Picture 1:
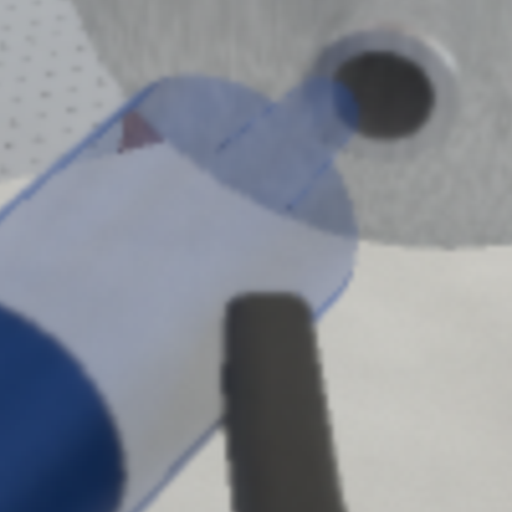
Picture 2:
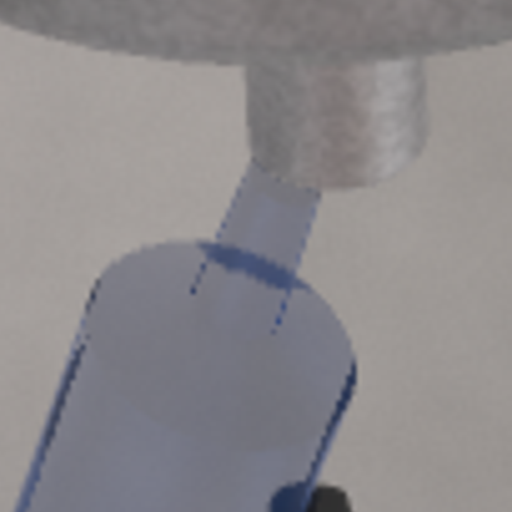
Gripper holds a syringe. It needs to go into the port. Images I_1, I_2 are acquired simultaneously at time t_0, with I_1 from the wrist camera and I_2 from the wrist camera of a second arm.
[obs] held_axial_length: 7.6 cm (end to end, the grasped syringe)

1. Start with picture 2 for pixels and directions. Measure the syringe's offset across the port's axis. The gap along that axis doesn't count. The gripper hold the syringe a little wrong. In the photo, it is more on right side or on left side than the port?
Left side
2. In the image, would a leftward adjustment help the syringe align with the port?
No
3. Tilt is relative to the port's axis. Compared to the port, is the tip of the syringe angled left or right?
Right.
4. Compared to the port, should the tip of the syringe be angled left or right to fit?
Left.
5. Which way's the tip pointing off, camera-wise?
Toward the camera.
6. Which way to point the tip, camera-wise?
Away from the camera.
